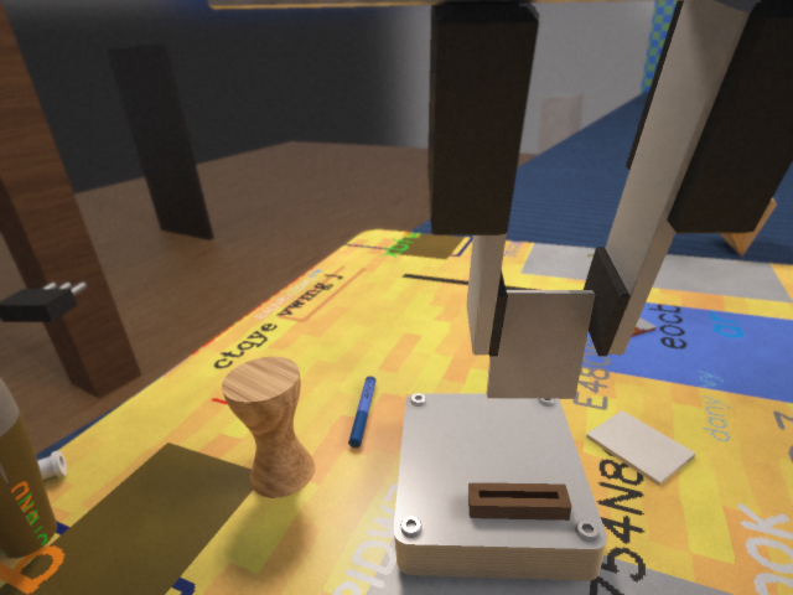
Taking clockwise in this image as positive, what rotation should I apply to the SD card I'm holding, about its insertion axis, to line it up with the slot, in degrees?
+3°
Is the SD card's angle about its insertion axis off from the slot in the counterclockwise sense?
Yes.
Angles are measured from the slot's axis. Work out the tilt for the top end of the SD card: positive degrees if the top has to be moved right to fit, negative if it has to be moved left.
-2°
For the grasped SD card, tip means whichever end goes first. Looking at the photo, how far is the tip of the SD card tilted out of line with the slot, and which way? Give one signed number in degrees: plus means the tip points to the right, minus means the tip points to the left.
-2°
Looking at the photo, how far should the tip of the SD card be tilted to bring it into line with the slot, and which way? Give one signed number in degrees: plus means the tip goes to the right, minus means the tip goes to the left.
2°
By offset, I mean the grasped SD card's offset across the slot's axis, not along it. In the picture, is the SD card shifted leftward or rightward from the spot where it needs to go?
It's shifted rightward.
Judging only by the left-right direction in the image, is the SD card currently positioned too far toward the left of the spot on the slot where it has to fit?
No
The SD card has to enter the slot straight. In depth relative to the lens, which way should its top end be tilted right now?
Toward the lens
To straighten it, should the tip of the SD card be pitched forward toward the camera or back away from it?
The tip should be pitched back away from the camera.
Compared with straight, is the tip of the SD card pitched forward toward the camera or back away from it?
The tip is pitched forward toward the camera.
